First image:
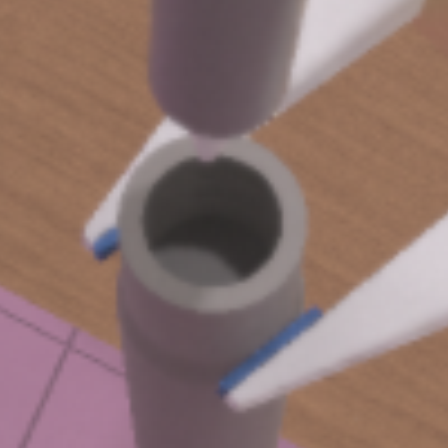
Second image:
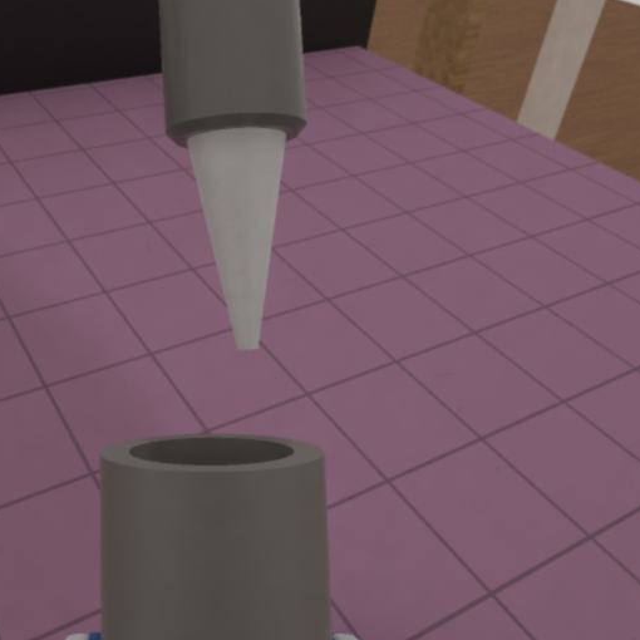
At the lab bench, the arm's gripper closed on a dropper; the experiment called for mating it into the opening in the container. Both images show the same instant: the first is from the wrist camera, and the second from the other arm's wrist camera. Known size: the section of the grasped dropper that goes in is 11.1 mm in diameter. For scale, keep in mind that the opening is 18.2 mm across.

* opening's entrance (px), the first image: [212, 220]
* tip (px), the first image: [207, 153]
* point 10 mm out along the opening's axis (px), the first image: [213, 193]
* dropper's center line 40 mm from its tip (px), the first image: [227, 9]
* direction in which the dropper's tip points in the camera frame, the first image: [-0.08, 0.27, 0.96]
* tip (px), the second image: [247, 348]
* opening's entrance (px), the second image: [211, 450]
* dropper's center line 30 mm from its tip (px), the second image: [232, 80]
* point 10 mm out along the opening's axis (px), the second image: [208, 358]
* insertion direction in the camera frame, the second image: [0.02, 0.99, -0.12]
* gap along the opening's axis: 11.1 mm
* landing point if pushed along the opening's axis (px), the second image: [250, 453]
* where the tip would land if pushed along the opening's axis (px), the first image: [206, 185]
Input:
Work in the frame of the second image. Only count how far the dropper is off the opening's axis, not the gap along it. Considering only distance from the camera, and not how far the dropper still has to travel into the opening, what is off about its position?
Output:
It is too close to the camera
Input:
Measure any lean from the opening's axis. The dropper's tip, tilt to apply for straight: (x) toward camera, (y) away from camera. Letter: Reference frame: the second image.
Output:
x
